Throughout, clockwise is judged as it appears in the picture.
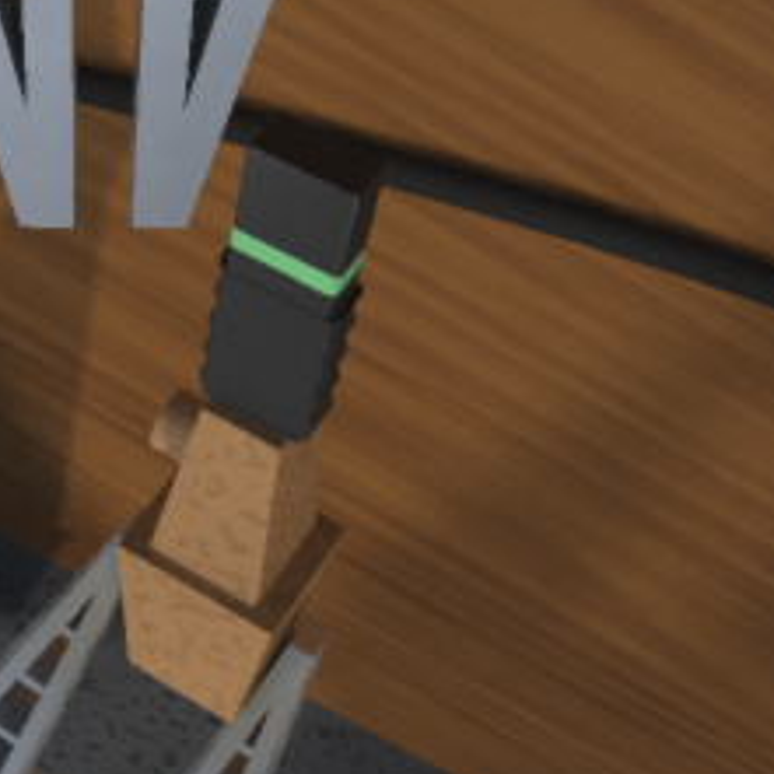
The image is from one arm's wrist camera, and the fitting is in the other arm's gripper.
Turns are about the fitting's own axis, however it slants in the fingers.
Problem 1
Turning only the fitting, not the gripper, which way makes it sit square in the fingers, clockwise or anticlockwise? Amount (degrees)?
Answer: 3.5° anticlockwise
